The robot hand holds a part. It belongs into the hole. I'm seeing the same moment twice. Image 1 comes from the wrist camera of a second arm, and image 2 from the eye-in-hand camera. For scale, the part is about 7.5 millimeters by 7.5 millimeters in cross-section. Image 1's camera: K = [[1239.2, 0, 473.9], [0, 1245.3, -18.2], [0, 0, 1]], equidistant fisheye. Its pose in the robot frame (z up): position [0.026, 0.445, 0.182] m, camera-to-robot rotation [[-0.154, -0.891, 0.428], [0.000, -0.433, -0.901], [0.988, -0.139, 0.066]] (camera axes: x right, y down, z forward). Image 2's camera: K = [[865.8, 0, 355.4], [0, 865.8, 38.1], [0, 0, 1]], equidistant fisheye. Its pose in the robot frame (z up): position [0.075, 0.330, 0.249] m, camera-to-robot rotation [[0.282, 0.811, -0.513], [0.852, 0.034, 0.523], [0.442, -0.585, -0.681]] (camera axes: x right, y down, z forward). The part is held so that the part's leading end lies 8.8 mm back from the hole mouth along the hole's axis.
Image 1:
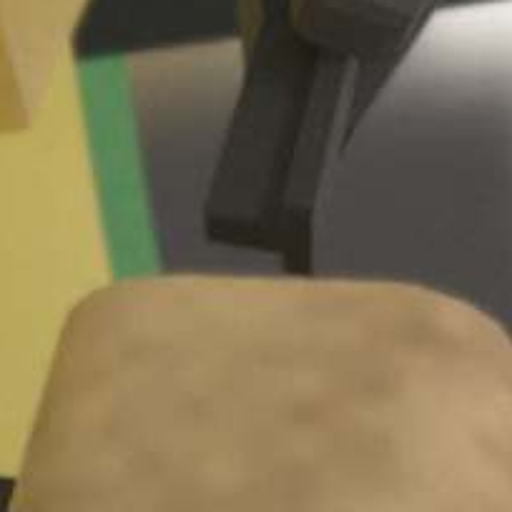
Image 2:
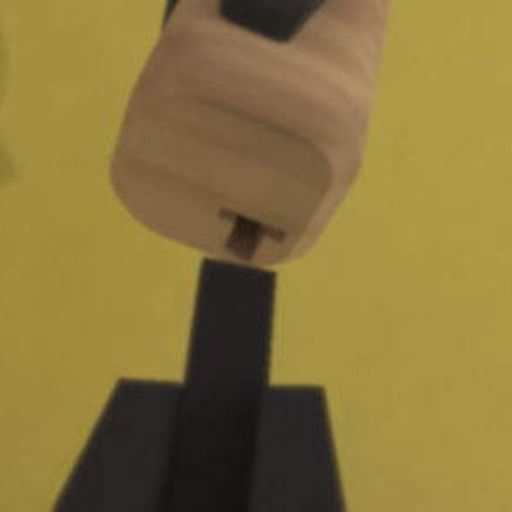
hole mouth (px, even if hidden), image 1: (185, 332)
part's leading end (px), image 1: (257, 237)
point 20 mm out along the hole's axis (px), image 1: (231, 125)
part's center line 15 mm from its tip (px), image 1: (299, 80)
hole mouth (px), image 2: (244, 239)
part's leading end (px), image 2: (232, 284)
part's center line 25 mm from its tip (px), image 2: (209, 508)
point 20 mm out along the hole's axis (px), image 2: (199, 392)
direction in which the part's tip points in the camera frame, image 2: [-0.01, -0.57, 0.82]
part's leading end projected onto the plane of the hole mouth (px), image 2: (251, 221)
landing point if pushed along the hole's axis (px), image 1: (239, 337)
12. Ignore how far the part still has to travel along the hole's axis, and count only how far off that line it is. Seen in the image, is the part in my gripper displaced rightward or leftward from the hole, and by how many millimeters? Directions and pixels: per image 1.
Rightward, 3.4 mm
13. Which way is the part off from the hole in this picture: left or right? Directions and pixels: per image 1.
right
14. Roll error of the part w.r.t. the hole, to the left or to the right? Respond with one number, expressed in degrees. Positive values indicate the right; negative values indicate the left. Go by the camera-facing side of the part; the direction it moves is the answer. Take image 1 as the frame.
6
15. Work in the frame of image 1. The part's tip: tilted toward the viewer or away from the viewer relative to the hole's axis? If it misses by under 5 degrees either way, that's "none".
away
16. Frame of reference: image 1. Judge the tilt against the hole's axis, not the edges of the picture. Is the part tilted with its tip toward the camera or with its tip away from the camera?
It's tilted 8° with its tip away from the camera.
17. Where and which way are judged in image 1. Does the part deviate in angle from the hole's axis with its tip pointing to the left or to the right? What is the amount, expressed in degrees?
left, 3 degrees
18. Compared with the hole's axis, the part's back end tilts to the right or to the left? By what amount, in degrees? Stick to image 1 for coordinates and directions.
right, 3 degrees
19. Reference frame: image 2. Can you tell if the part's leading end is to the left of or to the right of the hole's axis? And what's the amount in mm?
right, 0.2 mm
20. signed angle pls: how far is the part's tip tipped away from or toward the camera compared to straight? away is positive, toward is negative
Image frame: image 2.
+4°
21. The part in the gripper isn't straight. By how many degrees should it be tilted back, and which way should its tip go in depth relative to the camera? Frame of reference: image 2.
4°, tip toward the camera
